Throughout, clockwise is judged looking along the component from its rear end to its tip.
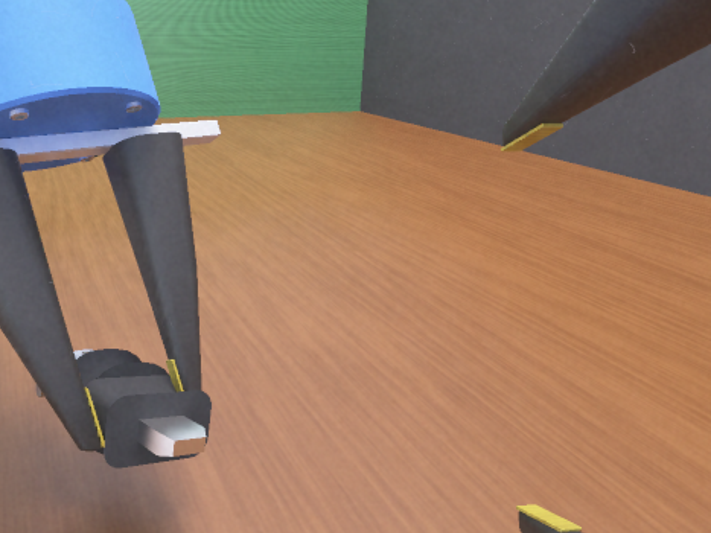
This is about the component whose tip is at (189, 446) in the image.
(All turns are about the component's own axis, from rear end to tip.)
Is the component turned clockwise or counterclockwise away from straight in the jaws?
counterclockwise

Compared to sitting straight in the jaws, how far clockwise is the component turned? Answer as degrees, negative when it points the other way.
-16
